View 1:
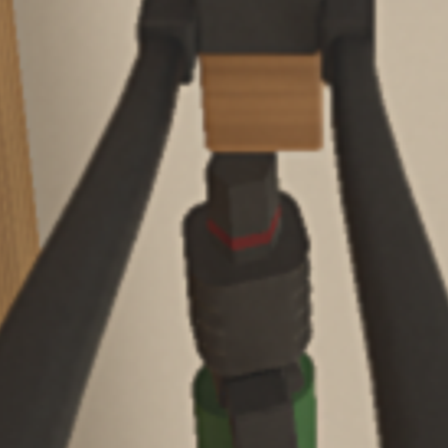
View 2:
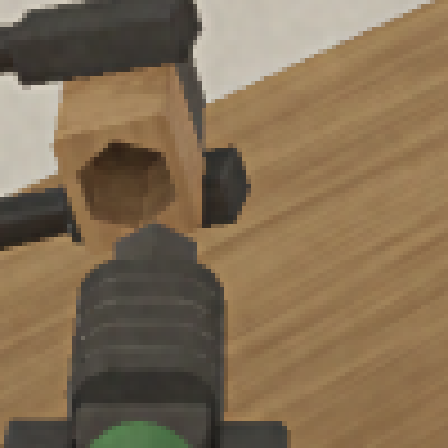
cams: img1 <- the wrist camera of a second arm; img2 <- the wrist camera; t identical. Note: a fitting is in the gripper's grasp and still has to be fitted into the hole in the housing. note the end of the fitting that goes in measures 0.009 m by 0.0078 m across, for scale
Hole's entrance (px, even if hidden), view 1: (265, 110)
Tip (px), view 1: (241, 159)
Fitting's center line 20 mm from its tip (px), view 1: (247, 268)
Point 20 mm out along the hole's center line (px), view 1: (271, 227)
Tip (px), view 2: (155, 260)
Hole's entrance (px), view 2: (127, 185)
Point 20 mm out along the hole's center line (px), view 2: (117, 282)
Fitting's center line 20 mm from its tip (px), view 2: (149, 367)
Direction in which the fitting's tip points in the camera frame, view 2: [0.02, -0.43, 0.90]
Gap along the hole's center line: 11 mm
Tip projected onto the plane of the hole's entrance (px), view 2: (159, 209)
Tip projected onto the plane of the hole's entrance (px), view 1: (237, 95)
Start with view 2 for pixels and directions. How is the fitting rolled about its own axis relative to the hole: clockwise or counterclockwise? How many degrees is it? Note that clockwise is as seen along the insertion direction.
15 degrees clockwise
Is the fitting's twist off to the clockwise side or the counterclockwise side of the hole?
clockwise
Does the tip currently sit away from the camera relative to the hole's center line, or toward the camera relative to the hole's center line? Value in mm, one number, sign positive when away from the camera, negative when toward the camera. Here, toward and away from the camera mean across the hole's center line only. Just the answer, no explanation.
2
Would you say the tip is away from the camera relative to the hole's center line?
Yes
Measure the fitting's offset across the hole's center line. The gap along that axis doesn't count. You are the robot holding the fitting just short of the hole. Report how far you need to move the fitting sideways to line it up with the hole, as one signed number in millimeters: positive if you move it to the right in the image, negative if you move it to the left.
-3 mm
